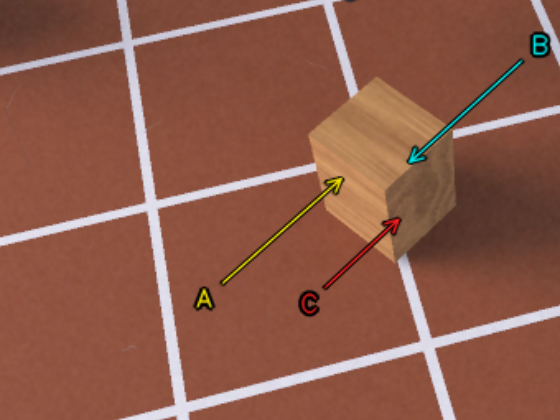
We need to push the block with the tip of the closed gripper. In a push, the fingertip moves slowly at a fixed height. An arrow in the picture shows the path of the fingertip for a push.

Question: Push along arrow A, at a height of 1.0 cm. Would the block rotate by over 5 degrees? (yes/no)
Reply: yes
